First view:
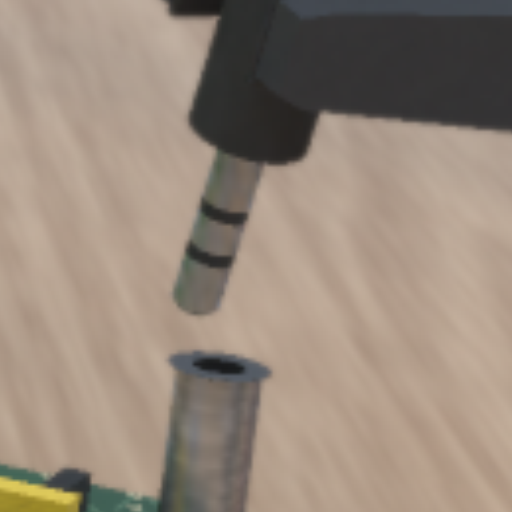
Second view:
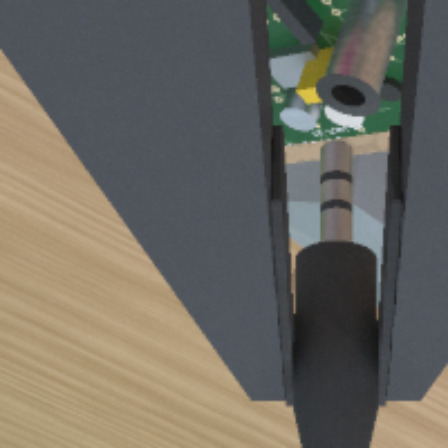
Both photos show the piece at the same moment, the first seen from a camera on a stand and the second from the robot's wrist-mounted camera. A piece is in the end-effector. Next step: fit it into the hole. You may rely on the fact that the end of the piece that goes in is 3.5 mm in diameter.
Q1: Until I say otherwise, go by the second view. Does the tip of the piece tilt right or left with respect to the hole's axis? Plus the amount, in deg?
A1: 15 degrees left
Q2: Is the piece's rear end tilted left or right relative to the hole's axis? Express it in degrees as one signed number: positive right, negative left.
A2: 15
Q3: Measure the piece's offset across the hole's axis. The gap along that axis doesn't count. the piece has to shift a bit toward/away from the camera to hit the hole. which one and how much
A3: toward, 3.0 mm
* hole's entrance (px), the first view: (219, 366)
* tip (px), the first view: (193, 307)
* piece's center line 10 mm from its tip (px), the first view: (232, 184)
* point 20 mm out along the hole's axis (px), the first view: (252, 93)
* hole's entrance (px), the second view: (348, 95)
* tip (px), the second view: (336, 145)
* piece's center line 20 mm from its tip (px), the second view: (336, 311)
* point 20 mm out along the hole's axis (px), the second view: (296, 252)
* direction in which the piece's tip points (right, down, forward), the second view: [0.00, -0.91, 0.41]
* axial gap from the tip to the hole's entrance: 4.6 mm
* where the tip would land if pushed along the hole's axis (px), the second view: (347, 111)
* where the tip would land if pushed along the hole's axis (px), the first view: (186, 369)
